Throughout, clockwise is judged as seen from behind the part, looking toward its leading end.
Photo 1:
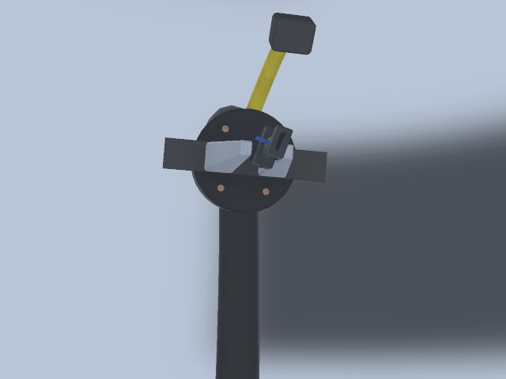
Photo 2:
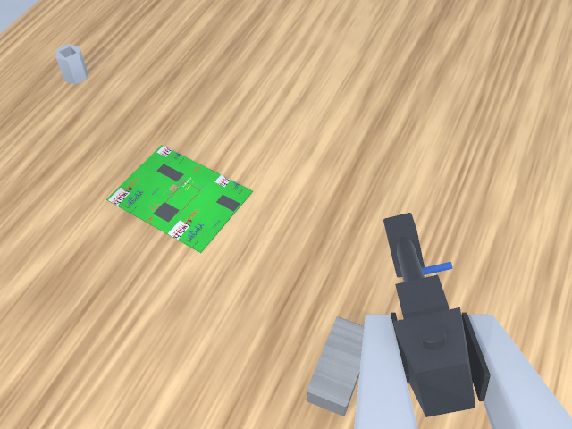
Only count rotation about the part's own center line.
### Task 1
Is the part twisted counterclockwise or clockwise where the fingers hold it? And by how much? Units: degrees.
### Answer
counterclockwise, 16 deg
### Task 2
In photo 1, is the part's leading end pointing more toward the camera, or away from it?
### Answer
toward
